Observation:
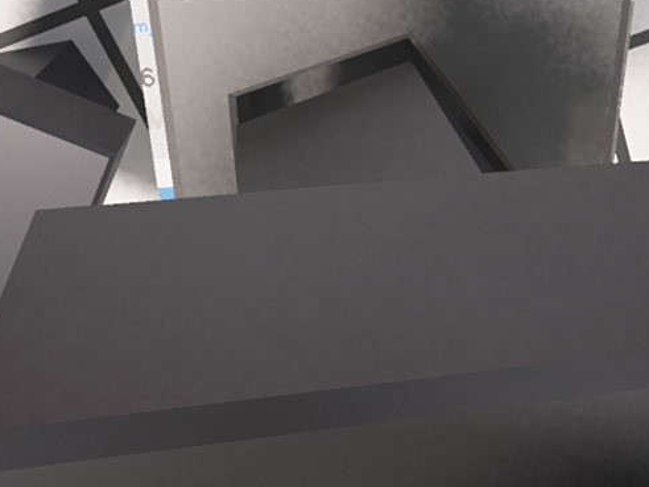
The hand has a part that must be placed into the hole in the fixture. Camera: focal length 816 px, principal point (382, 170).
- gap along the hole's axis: 5.7 mm

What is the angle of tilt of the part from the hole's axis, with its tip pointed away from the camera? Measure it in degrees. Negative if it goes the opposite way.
-1

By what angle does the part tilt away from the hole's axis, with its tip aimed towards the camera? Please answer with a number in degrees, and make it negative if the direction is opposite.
1

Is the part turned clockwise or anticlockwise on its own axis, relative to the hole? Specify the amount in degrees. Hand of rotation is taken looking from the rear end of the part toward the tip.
1 degree clockwise
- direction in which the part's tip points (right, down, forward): [-0.18, -0.44, 0.88]

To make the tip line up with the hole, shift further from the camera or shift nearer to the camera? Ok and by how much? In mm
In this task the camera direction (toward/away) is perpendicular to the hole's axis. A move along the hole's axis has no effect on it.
0.3 mm further

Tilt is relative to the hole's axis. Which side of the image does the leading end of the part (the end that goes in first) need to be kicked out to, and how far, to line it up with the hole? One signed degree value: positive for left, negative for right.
-7°

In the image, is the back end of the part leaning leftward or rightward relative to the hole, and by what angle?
Rightward, 7°
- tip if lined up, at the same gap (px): (364, 199)
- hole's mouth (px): (362, 176)
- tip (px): (363, 197)
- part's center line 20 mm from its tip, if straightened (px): (369, 298)
